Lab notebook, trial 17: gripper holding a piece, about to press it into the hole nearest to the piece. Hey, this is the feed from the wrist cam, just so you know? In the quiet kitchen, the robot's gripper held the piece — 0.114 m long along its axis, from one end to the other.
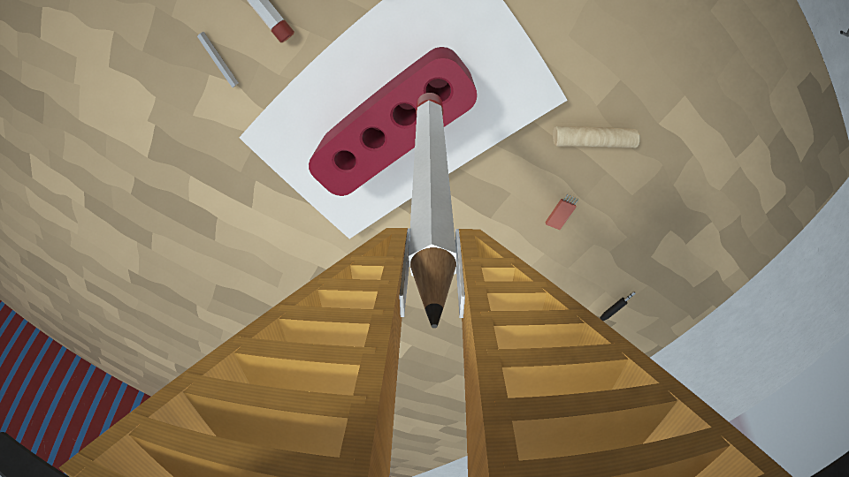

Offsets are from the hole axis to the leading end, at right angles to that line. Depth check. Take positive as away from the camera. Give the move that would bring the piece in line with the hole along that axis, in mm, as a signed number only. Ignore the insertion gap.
+4.1
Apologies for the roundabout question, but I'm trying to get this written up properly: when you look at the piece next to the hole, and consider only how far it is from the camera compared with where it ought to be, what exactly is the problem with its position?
It's too close to the camera
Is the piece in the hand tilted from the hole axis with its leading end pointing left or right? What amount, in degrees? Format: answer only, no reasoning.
1° left
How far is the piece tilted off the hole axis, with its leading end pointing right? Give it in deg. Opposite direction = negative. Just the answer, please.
-1
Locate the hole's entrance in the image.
(438, 91)
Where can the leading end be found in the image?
(429, 104)
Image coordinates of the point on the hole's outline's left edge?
(425, 91)
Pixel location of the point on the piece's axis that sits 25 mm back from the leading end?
(430, 125)
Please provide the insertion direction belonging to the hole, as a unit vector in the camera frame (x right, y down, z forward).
[0.03, -0.64, 0.77]
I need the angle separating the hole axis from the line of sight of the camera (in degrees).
17
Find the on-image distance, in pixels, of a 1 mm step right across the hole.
2.0
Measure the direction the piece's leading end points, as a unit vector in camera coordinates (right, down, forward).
[0.00, -0.63, 0.78]
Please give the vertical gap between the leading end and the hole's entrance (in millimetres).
32.2
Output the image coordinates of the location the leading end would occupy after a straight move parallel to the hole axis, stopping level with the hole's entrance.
(430, 83)
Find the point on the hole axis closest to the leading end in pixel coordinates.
(438, 113)
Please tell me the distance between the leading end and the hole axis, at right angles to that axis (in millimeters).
5.7
